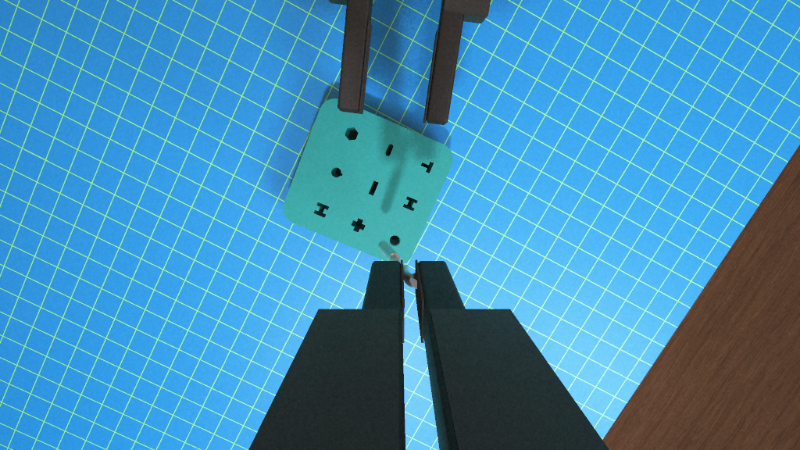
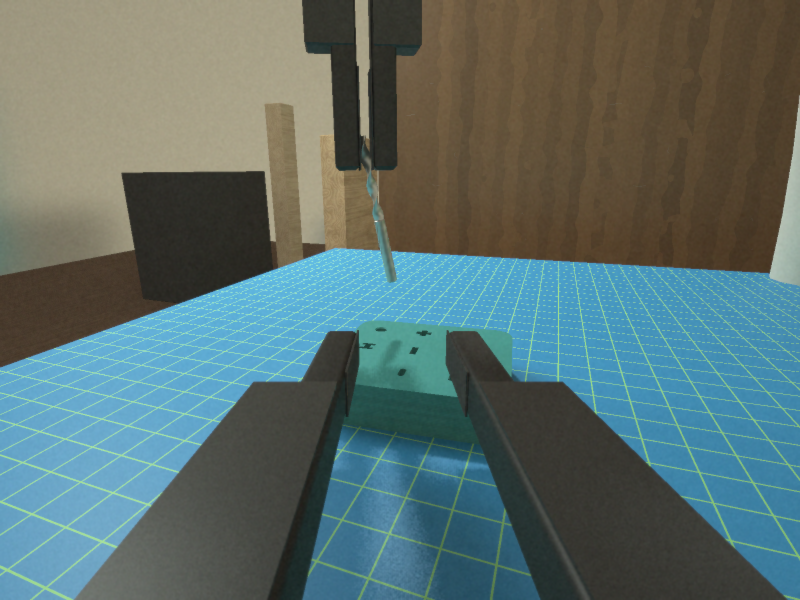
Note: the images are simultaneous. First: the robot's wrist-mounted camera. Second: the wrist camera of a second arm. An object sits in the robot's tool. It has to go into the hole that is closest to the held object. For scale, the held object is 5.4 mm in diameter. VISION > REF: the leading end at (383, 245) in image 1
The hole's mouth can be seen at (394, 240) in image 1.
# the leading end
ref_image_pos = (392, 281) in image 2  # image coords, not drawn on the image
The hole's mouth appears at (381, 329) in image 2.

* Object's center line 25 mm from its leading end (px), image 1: (391, 255)
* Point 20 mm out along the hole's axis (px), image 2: (380, 293)
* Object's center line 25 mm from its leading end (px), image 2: (382, 234)
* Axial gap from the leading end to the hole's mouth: 27.1 mm
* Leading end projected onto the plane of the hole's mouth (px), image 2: (392, 330)
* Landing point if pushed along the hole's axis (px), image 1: (384, 236)
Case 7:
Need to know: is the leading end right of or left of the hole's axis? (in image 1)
Left
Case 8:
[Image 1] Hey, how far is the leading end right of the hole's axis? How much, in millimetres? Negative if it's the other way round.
-5.9
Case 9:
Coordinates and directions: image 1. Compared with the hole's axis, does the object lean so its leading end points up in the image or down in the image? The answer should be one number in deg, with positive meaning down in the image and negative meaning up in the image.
0
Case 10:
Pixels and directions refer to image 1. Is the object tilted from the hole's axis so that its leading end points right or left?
Left
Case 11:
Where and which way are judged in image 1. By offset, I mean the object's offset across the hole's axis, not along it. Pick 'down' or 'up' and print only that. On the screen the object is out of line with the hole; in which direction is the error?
up
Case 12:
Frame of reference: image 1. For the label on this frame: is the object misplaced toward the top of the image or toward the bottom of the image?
Top
